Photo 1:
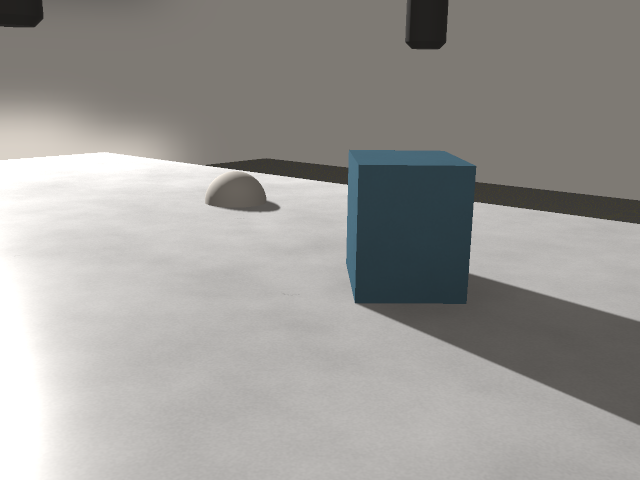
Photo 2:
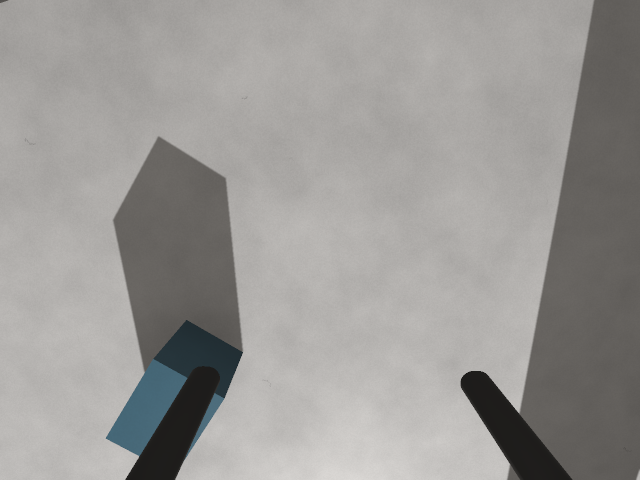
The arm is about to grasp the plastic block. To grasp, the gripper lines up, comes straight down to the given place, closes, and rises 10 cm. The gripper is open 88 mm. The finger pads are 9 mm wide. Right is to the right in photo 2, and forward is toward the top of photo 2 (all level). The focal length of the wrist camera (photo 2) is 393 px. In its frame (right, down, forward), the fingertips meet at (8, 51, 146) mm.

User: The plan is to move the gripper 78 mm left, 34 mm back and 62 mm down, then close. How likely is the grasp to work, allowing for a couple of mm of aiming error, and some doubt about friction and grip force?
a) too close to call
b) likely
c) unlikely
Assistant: b

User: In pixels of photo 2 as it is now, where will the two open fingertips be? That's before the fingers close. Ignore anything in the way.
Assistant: (106, 373) and (269, 376)

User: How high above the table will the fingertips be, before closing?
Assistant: 19 mm
